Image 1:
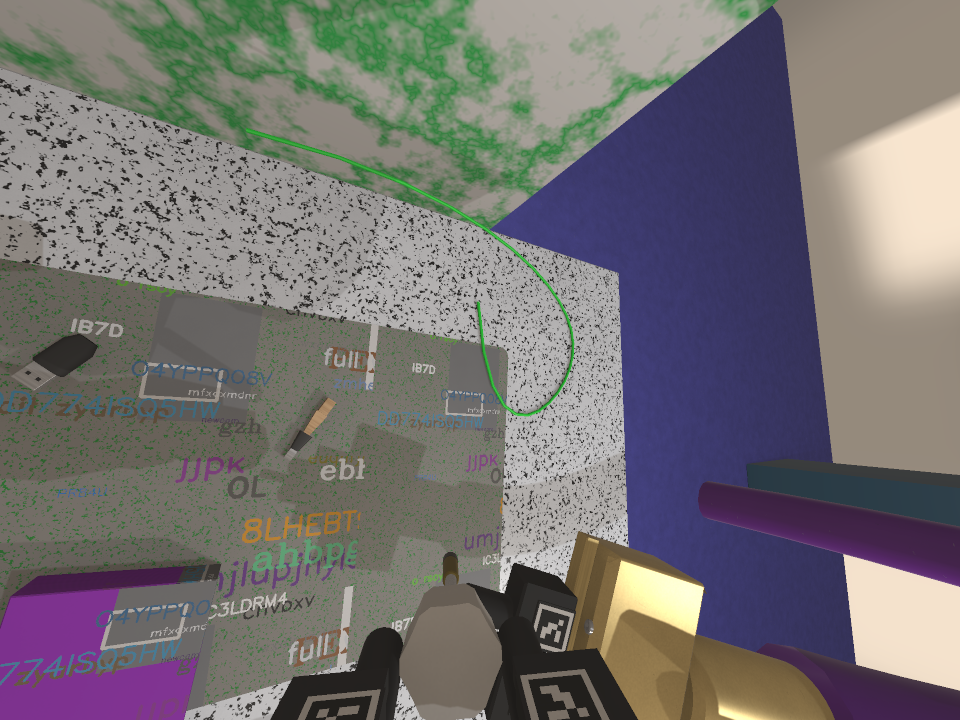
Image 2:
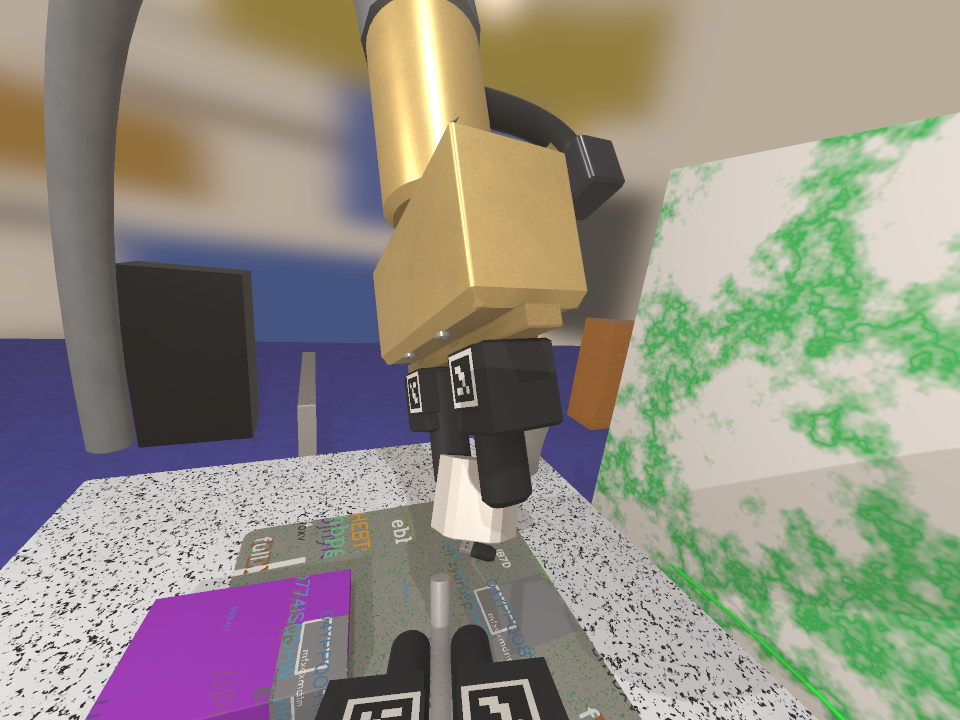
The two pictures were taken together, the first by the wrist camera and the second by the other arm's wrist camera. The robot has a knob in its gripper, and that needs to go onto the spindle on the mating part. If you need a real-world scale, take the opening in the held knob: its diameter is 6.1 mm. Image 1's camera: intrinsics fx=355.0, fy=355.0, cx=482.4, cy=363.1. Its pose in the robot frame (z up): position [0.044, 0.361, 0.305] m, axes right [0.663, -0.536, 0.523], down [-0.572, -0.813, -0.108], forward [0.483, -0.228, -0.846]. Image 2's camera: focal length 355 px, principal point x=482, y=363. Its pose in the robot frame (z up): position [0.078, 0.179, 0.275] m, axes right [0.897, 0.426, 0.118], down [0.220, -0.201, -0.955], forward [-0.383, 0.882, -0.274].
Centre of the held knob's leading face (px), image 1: x=450, y=629
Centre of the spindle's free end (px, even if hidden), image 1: x=452, y=648
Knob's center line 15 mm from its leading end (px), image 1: x=451, y=648
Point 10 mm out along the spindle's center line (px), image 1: x=452, y=666
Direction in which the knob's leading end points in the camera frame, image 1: [-0.10, 0.33, 0.94]
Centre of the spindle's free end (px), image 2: x=440, y=577
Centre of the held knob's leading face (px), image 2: x=473, y=531
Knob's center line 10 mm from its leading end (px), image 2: x=476, y=498
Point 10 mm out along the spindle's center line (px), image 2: x=440, y=542
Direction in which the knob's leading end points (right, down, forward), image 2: [-0.11, 0.97, -0.22]
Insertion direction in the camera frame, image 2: [0.02, 0.99, -0.15]
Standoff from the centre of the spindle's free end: 11 mm
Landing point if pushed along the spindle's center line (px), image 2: x=473, y=568
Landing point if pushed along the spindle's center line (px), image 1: x=450, y=612

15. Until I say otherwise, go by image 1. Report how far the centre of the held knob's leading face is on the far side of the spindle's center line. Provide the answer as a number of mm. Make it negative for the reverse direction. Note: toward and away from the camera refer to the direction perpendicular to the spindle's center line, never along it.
-12

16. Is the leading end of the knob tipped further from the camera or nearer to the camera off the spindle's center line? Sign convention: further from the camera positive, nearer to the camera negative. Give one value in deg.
9

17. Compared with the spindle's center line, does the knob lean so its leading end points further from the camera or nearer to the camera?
Further
